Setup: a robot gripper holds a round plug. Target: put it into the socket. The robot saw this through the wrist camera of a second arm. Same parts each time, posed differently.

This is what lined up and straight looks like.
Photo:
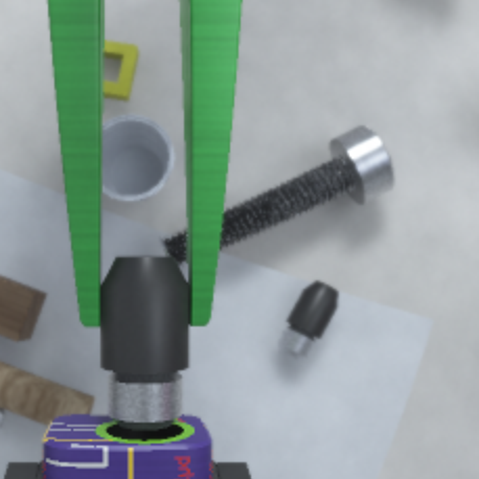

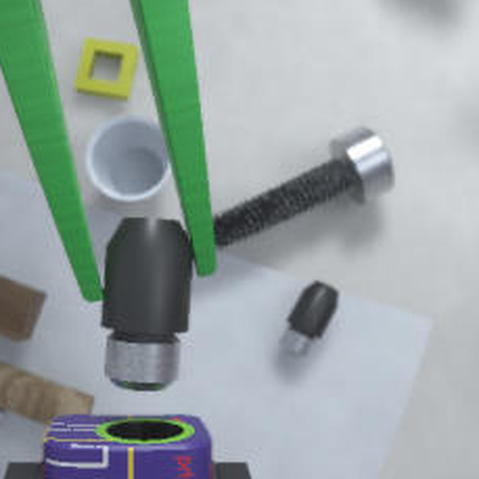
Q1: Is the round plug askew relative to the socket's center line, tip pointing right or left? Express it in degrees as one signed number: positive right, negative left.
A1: -4
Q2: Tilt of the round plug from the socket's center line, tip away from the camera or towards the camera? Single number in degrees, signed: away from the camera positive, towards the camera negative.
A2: 0
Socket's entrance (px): (144, 430)
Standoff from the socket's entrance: 1.1 cm

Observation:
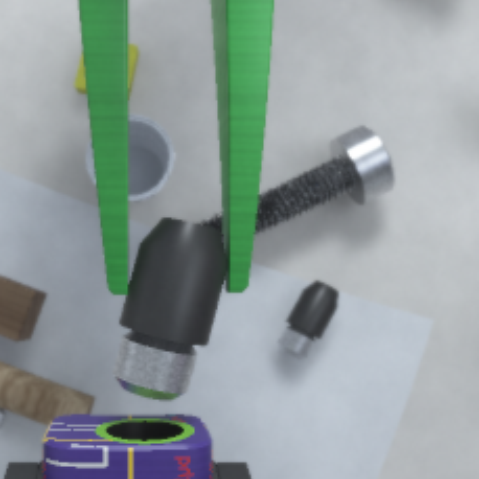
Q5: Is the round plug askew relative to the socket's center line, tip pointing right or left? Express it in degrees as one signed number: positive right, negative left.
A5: -14
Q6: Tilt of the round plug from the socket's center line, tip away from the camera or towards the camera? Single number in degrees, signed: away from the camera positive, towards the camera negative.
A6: -1
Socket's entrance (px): (144, 430)
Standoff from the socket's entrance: 1.0 cm

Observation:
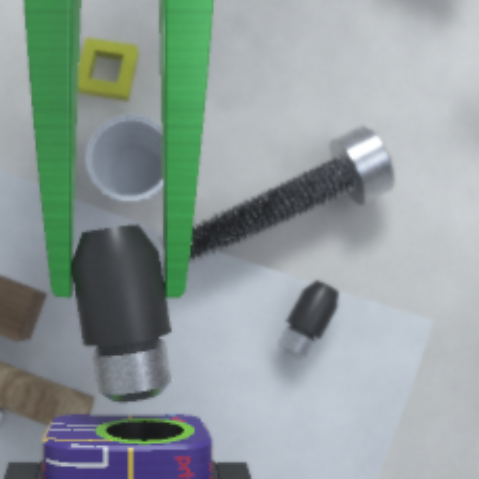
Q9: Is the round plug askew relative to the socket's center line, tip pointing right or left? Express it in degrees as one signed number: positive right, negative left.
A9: 9
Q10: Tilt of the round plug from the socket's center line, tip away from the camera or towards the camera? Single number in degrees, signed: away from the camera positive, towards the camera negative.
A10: 0
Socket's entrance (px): (144, 430)
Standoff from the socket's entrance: 0.9 cm

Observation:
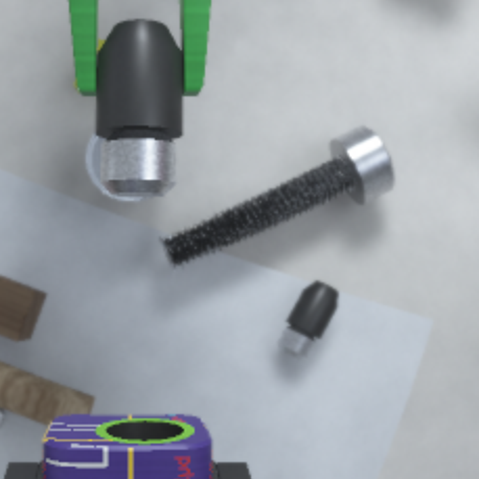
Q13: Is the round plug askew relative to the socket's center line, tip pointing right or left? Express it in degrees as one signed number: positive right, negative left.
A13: -1
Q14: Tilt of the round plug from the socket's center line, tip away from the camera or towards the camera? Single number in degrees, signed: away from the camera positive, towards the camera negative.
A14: -1
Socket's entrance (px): (144, 430)
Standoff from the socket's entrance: 5.5 cm
